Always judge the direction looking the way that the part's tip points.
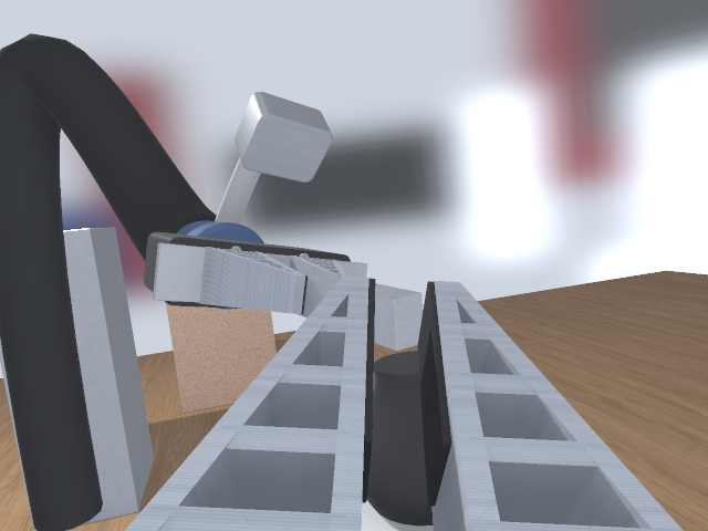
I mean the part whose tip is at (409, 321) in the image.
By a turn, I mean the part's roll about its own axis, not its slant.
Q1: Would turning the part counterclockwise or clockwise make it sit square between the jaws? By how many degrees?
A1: counterclockwise, 13 deg
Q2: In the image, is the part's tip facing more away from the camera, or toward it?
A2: toward
